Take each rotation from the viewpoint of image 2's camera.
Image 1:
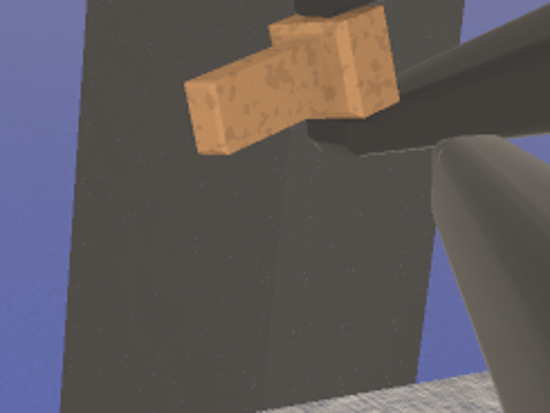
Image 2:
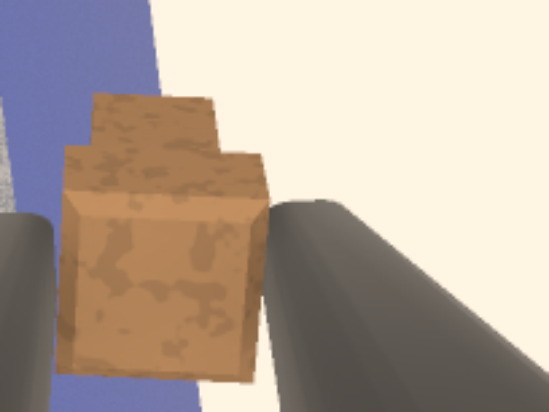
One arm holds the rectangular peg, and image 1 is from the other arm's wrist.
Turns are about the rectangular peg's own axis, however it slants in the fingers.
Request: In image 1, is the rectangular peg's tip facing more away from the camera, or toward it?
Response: toward

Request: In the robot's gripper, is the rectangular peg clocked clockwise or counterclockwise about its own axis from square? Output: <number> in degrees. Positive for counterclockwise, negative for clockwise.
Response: -6

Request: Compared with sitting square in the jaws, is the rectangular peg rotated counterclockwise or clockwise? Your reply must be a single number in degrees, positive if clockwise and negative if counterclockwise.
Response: +6
